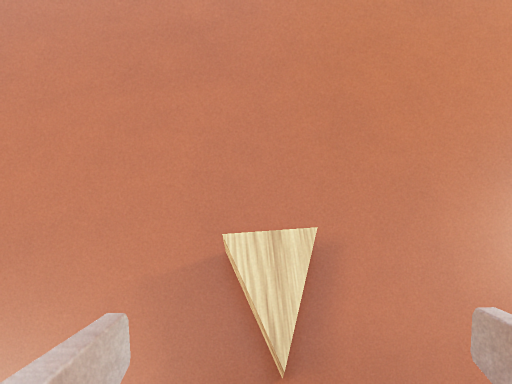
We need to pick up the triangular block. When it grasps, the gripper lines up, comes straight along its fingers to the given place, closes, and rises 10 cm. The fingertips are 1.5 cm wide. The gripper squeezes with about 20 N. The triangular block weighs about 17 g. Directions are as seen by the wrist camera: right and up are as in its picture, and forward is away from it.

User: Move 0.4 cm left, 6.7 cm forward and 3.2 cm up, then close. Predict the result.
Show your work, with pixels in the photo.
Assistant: Open fingertips: (172, 209) and (375, 205)
Their height above the table: 3.2 cm
Way in: clear.
Between the pads: nothing. They close 1.1 cm to the side of it.
Answer: The fingers miss it, and close on air.

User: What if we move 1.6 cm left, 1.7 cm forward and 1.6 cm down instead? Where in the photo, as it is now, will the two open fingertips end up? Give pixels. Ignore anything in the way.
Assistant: (98, 366) and (389, 362)

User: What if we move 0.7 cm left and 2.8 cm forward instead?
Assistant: (137, 306) and (404, 302)

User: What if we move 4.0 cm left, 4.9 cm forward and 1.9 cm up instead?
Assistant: (74, 243) and (301, 238)

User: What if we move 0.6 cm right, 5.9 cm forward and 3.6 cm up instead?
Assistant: (189, 201) and (402, 197)
